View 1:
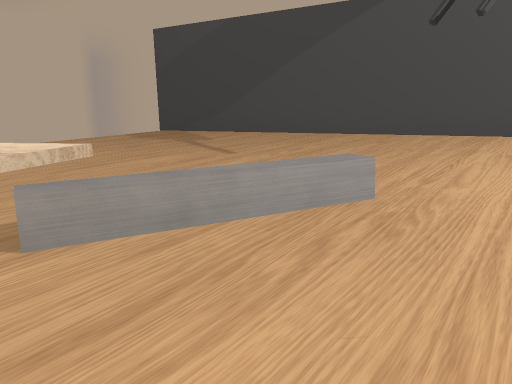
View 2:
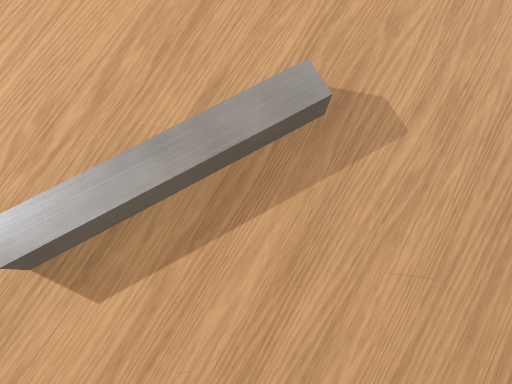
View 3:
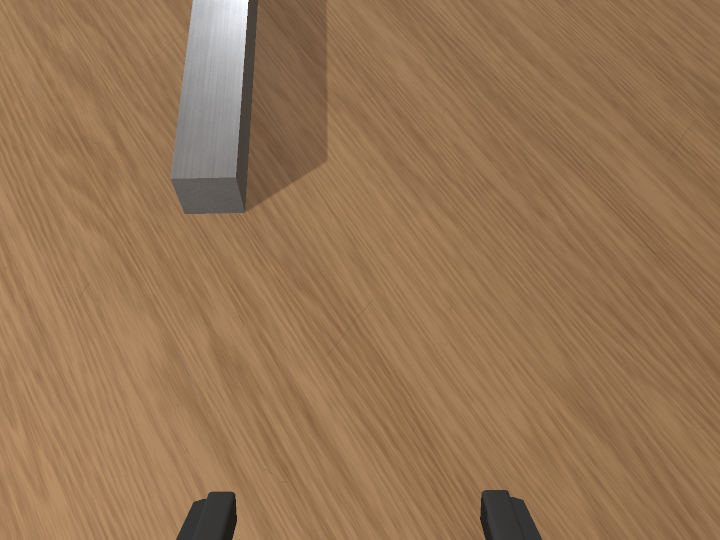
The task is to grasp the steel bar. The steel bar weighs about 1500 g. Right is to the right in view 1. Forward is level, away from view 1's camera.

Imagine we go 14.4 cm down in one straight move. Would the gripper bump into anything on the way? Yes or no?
Yes
